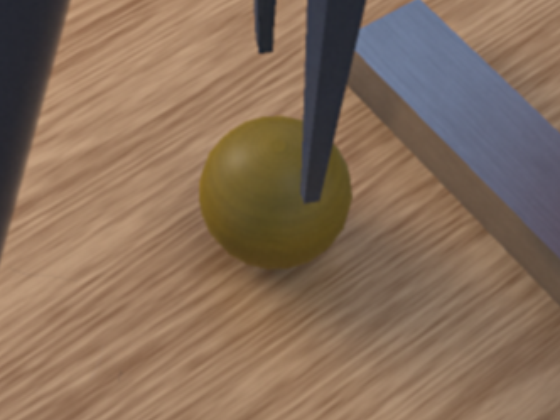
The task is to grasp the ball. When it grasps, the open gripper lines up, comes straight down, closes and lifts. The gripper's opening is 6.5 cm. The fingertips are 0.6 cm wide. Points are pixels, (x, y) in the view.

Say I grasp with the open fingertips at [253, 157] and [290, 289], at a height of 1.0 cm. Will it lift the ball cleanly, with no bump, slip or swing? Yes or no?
Yes
